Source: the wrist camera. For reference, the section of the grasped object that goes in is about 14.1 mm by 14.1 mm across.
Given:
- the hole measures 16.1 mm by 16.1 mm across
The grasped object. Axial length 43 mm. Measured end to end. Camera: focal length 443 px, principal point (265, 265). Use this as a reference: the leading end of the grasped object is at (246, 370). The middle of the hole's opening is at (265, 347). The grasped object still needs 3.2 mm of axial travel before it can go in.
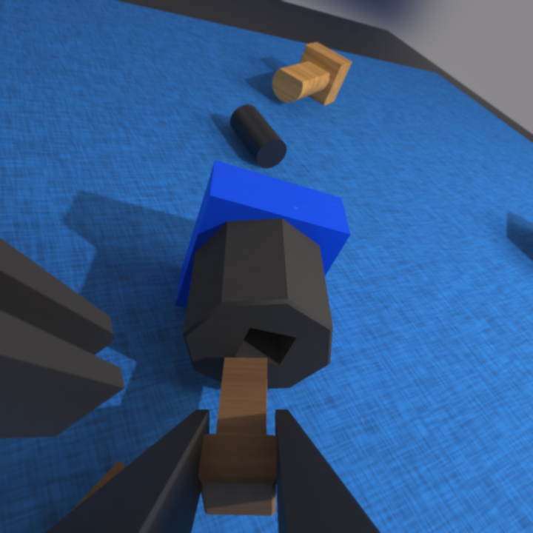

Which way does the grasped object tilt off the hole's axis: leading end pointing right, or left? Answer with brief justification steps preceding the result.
Leading end at (246, 370)
30 mm back along its center line: (241, 454)
If it were straight, that would be at (245, 458)
The difference has a component of 3.6 px left
At about 3.47 px/mm, that's 3.6 / 3.47 = 1.0 mm
Its rear end leans asin(1.0 / 30) = 2° that way, so its leading end points right
Final answer: Right
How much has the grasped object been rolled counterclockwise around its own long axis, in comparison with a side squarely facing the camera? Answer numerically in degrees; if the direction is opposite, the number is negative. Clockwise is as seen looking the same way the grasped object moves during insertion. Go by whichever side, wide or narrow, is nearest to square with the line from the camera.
4
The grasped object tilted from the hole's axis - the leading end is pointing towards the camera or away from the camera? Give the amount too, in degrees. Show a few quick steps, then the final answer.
If it were straight, the grasped object would be seen about 56° from end-on
It's seen about 51° from end-on
Its rear end leans 56 - 51 = 5° towards the camera, so its leading end points away from the camera
Final answer: 5° away
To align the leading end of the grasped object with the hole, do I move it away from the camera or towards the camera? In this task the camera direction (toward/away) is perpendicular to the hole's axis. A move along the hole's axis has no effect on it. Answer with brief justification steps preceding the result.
Leading end at (246, 370), hole at (265, 347)
Gap along the axis ≈ 3.2 mm
Pushed straight in, it lands at (246, 362)
Its miss has a component of 15.1 px away from the camera
Scale that way ≈ 1.76 px/mm
Offset = 15.1 / 1.76 = 8.6 mm
Final answer: Towards
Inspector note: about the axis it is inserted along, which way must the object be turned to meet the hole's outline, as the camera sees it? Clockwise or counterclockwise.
clockwise
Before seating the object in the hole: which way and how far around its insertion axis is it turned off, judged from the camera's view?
counterclockwise 19°
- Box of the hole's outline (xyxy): [235, 327, 296, 364]
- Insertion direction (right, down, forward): [-0.02, -0.68, 0.73]
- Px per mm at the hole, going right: 3.0
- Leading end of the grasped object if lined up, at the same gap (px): (265, 355)
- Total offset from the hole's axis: 10.7 mm
